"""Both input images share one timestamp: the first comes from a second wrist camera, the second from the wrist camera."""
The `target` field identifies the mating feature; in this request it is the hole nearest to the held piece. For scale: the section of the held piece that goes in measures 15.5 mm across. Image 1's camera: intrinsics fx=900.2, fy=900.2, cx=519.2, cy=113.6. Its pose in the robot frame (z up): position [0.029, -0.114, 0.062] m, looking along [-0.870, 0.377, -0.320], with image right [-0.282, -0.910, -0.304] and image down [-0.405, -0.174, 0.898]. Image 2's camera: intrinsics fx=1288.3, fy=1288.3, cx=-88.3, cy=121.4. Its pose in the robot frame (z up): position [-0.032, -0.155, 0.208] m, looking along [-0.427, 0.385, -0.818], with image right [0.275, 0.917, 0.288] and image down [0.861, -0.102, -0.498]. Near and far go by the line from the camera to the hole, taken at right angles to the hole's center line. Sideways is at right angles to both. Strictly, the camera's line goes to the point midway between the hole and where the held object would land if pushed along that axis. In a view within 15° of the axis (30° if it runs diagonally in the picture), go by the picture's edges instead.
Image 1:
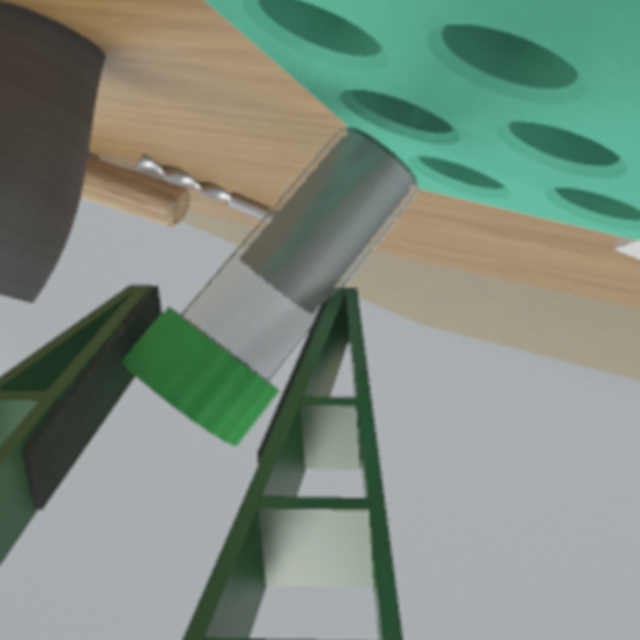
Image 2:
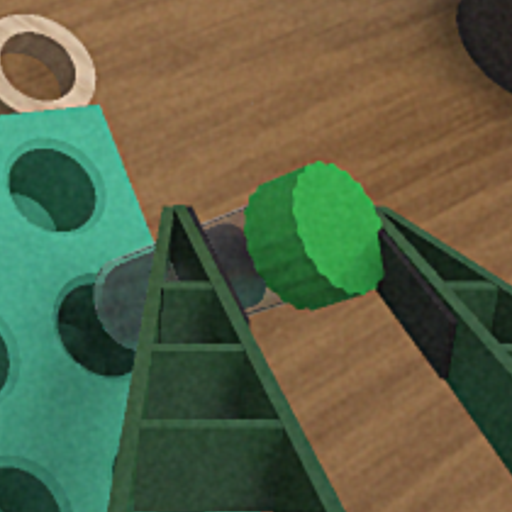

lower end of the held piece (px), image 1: x=382, y=156
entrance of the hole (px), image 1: x=399, y=118
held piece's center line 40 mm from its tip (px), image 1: x=200, y=378
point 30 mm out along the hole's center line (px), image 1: x=327, y=307
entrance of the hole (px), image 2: x=106, y=326
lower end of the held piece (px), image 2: x=126, y=305
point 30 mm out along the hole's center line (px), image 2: x=189, y=252
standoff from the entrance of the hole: 6.3 mm
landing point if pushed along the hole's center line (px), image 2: x=110, y=319
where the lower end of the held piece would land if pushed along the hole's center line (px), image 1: x=396, y=119
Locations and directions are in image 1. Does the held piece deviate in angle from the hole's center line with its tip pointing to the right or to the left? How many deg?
right, 17.7°
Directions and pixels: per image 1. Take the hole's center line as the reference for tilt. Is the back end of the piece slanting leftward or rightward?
It slants leftward.
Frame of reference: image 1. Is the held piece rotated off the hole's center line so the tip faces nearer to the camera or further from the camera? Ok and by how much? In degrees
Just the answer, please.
further, 0.9°
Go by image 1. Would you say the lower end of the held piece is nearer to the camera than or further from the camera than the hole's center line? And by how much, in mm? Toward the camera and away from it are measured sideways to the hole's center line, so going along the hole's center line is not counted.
further, 1.4 mm
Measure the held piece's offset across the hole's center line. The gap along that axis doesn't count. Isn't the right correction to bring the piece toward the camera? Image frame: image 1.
Yes
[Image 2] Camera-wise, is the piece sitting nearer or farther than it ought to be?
farther
